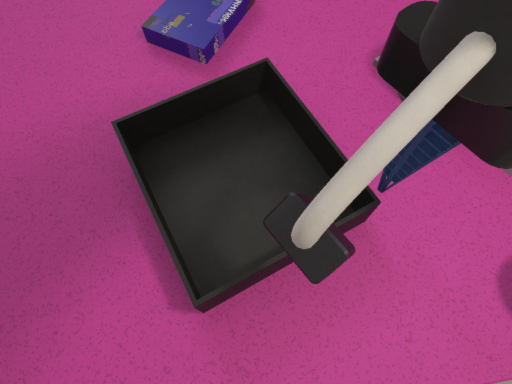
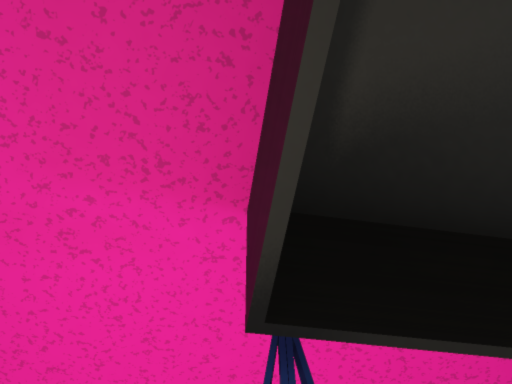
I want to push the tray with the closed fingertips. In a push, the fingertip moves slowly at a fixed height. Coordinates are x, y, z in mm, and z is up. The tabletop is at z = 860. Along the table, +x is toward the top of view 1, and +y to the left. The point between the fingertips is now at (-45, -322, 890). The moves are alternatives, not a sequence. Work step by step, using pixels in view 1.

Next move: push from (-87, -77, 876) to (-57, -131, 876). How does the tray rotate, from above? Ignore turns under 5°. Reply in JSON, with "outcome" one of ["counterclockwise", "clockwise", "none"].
Center of mass: (239, 176)
Path: (122, 236) to (182, 207)
Looking along the push, its line passes 4 mm right of the center of mass.
That leaves almost no lever to turn it.
Answer: {"outcome": "none"}

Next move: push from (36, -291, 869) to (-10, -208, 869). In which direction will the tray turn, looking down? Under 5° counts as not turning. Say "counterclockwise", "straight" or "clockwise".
Center of mass: (239, 176)
Path: (334, 133) to (260, 169)
The line of the push goes through the center of mass.
That leaves almost no lever to turn it.
Answer: straight
